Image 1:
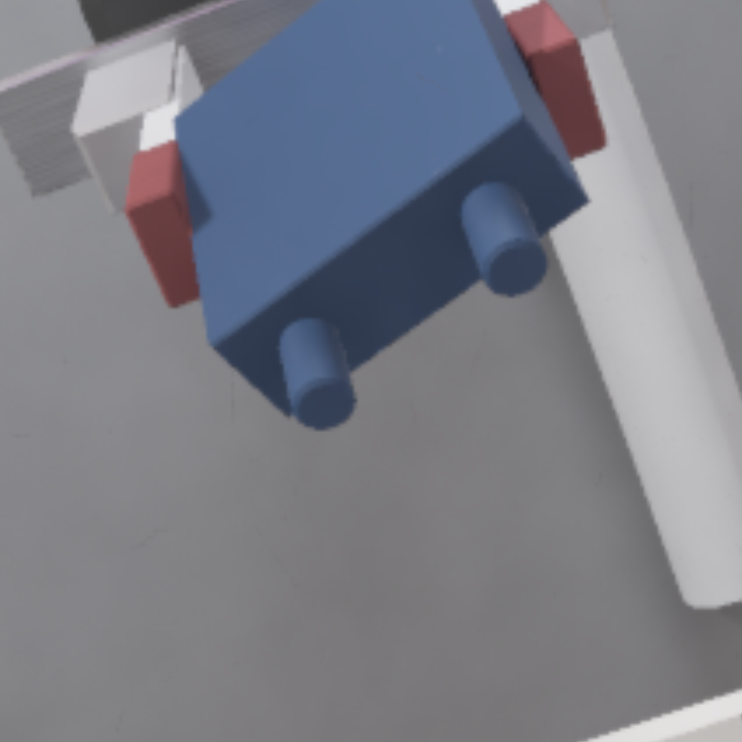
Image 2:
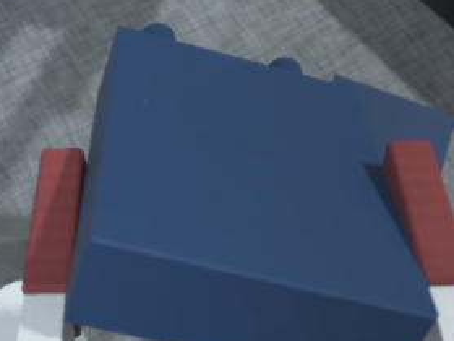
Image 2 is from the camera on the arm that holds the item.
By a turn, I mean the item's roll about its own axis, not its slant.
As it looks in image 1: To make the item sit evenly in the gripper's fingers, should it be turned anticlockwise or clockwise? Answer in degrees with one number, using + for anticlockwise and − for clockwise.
-18.4
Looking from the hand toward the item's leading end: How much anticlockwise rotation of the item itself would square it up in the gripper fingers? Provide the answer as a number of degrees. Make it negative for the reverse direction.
18.4
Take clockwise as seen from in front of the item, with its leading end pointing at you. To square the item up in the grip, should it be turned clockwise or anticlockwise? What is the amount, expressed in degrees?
Clockwise, 18.4°
